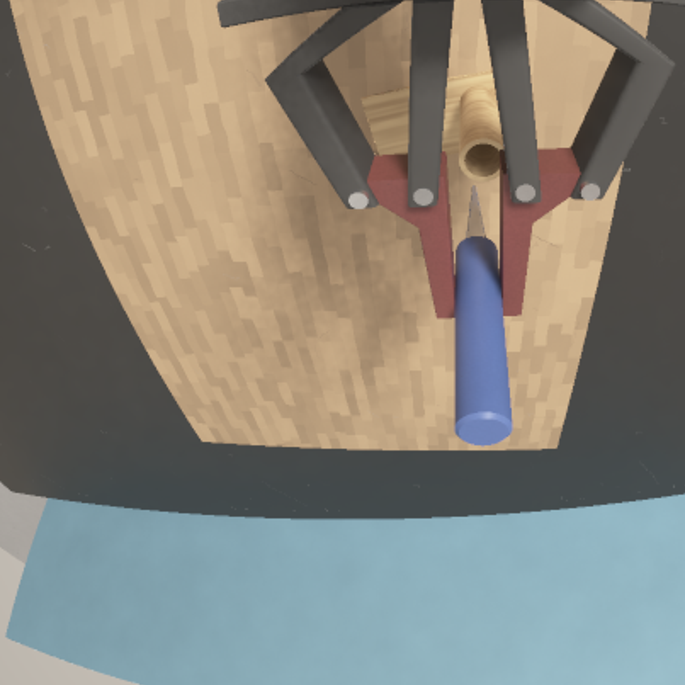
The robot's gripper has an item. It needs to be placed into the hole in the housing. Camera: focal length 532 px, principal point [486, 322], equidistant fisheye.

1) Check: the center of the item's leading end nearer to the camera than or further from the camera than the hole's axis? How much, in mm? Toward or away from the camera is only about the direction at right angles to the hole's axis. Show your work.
Tip at [474, 186], hole at [483, 160]
Gap along the axis ≈ 2.0 mm
Pushed straight in, it lands at [474, 184]
Its miss has a component of 23.2 px further from the camera
Scale that way ≈ 2.36 px/mm
Offset = 23.2 / 2.36 = 9.8 mm
Answer: Further, 9.8 mm
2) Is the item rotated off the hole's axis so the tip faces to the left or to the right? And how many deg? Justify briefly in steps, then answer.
Tip at [474, 186]
50 mm back along its center line: [477, 272]
If it were straight, that would be at [477, 272]
The difference has a component of 0.0 px to the right
At about 3.38 px/mm, that's 0.0 / 3.38 = 0.0 mm
Its tail end leans asin(0.0 / 50) = 0° that way
Answer: 0°
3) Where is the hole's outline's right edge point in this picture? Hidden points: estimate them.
[502, 159]
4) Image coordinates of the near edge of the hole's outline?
[482, 143]
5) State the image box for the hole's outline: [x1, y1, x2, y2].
[464, 143, 502, 176]
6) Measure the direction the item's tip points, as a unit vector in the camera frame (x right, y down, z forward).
[-0.04, -0.70, 0.71]
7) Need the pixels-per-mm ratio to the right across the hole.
2.8
